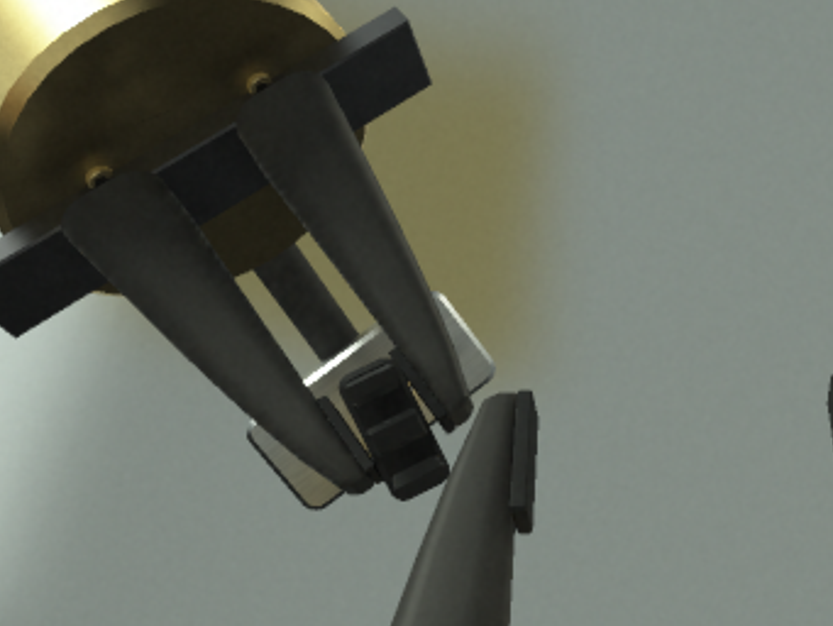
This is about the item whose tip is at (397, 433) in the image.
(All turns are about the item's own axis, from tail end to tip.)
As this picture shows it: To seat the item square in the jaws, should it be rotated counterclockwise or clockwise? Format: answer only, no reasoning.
counterclockwise
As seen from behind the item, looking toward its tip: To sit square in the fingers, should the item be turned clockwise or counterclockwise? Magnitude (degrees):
clockwise, 9°
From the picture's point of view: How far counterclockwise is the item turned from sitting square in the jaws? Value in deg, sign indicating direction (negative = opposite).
-9
